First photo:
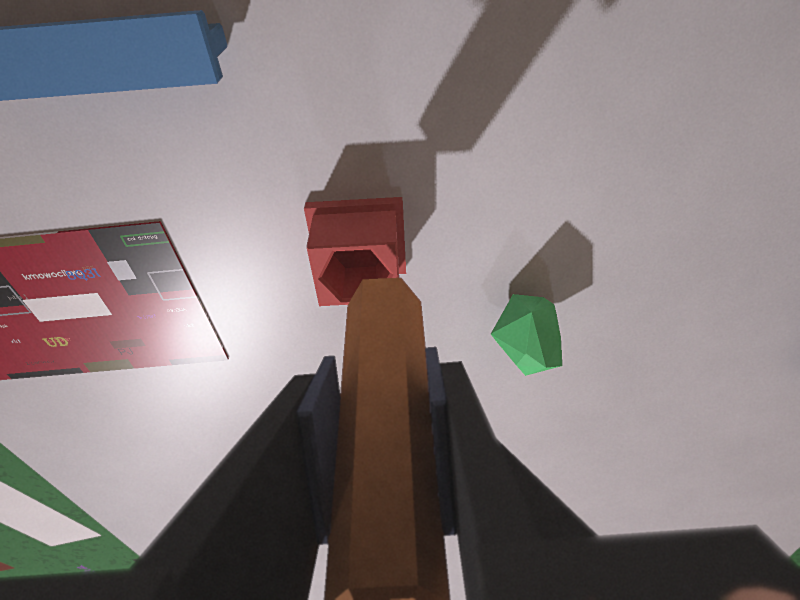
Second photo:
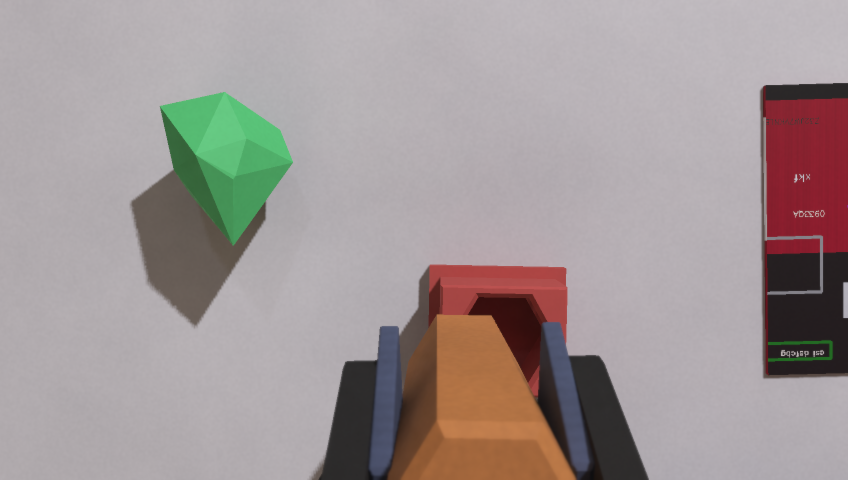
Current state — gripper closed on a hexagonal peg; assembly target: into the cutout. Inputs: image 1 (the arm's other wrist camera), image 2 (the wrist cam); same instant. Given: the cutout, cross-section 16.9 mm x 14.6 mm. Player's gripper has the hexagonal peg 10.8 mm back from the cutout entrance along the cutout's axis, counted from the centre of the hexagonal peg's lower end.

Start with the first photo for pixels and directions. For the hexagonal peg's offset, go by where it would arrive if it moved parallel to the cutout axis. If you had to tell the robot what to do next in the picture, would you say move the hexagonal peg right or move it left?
I'd say move it left.
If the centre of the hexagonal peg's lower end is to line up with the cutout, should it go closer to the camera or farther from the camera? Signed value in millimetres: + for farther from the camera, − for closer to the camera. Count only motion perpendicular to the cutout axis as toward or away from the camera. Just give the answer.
1.9
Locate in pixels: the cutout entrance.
(355, 276)
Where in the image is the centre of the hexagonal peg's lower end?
(384, 300)
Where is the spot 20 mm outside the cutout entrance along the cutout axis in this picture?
(352, 334)
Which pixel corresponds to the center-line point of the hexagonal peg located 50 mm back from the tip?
(386, 525)
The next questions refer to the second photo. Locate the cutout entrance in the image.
(503, 341)
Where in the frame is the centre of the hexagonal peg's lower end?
(462, 360)
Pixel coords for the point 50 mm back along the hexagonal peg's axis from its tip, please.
(480, 468)
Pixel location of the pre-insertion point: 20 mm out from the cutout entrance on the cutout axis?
(514, 366)
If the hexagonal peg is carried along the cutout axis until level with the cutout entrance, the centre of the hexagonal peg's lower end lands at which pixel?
(460, 348)
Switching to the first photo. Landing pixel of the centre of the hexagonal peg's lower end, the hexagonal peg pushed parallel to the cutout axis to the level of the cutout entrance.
(384, 271)
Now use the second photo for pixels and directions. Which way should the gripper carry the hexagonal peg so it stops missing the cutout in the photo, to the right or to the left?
It should carry it to the right.
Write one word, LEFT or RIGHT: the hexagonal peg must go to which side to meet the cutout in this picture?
RIGHT
